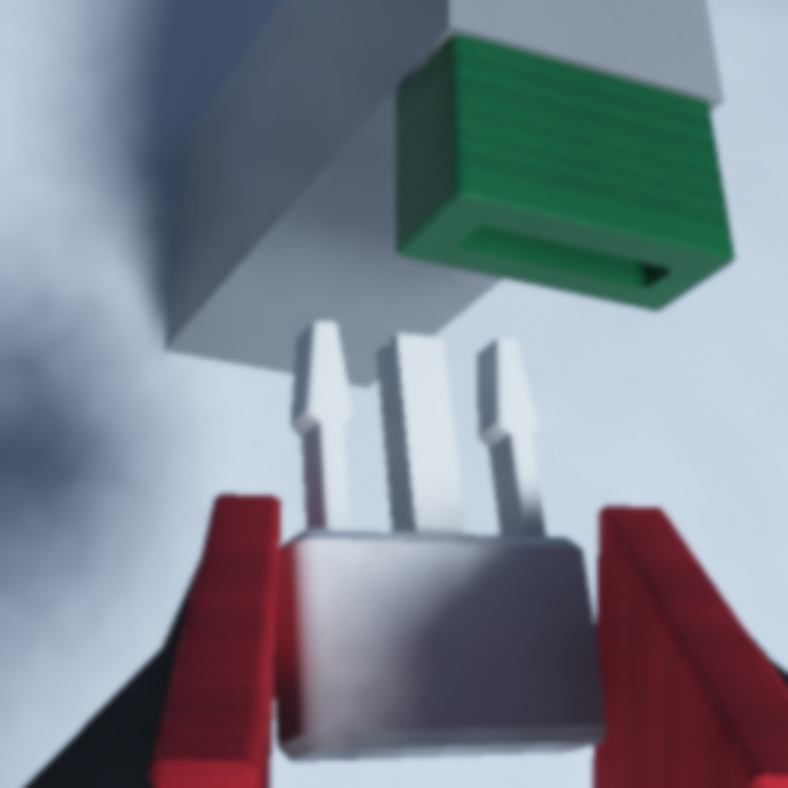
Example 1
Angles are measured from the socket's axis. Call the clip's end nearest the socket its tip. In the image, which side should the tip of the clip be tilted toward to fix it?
Right
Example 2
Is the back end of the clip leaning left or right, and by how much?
Right, 5.3°
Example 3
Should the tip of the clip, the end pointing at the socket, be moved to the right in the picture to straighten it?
Yes
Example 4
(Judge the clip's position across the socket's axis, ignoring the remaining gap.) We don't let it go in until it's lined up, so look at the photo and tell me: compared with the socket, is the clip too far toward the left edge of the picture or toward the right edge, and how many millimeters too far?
Toward the left edge, 15.9 mm
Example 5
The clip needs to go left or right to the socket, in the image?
Right
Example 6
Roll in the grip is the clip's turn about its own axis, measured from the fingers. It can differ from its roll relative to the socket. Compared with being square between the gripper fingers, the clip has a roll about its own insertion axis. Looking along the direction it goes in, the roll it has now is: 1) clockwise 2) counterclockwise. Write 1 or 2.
1
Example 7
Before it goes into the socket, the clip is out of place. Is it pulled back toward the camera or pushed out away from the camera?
Pulled back
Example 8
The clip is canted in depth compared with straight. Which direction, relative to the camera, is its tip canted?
Toward the camera
